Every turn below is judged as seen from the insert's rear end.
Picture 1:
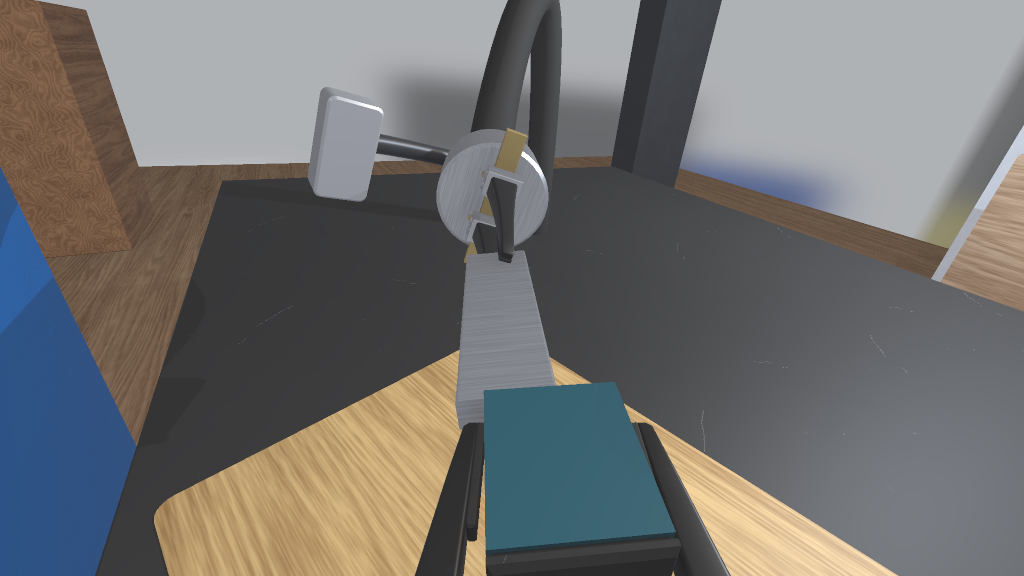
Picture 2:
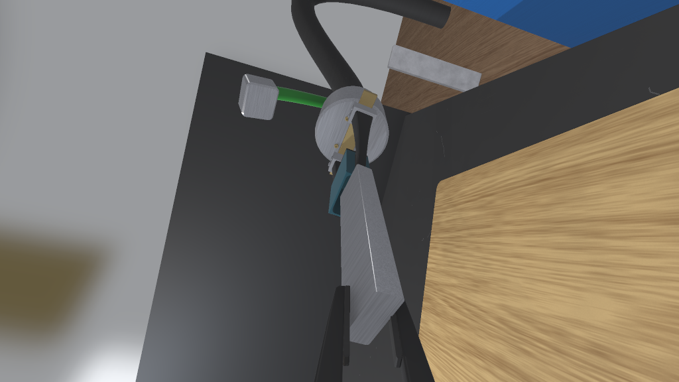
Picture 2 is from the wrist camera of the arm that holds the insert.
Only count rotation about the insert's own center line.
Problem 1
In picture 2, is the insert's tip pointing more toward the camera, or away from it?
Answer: Away
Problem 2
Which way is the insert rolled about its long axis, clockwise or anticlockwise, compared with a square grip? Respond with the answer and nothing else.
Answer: Clockwise
